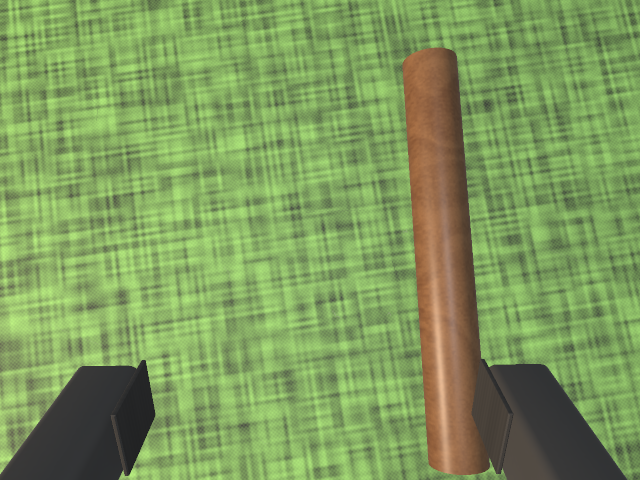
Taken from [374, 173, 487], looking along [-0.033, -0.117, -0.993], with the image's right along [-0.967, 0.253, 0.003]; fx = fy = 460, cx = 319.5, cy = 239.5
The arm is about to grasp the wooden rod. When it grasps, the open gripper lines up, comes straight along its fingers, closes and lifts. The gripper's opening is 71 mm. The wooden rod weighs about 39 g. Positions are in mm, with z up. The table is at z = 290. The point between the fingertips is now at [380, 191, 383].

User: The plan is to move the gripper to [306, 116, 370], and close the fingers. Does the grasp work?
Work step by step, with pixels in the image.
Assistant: Open fingertips: [378, 27] and [639, 27]
Their height above the table: 80 mm
Way in: clear.
Between the pads: nothing. They close 62 mm short of it.
Answer: No.
